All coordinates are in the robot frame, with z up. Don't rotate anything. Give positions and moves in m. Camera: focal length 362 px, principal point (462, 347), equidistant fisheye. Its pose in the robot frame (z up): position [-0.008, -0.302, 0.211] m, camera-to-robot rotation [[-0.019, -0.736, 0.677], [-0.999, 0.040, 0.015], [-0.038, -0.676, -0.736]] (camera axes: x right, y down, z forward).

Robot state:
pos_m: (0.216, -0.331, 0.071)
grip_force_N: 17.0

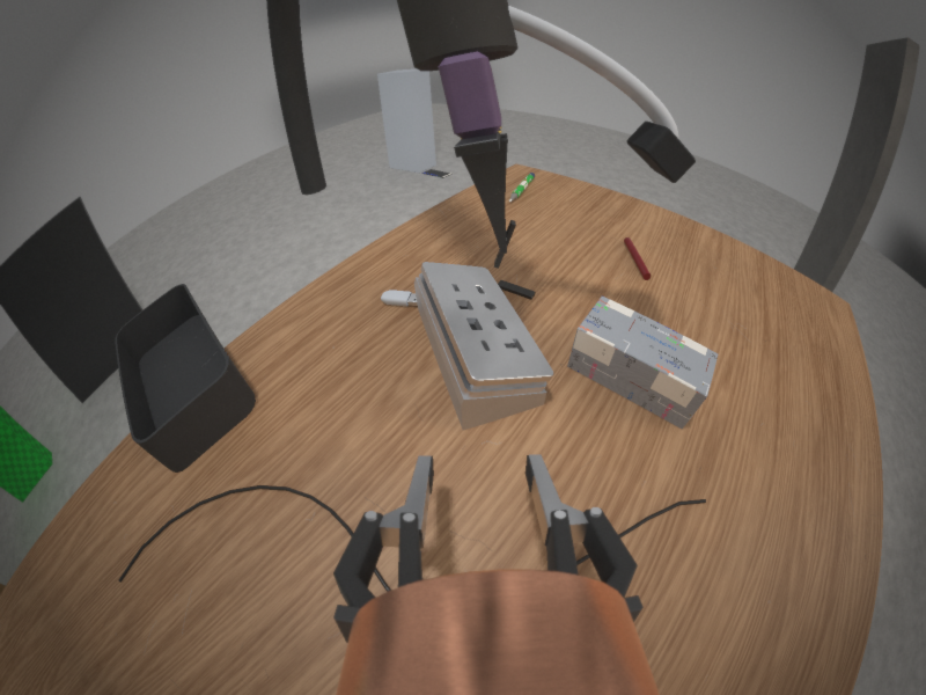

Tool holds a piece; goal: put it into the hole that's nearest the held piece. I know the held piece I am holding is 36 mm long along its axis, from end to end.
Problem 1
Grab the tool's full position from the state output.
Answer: (0.216, -0.331, 0.071)
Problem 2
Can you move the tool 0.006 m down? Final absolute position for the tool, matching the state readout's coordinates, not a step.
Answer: (0.216, -0.331, 0.065)
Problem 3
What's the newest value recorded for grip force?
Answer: 17.0 N
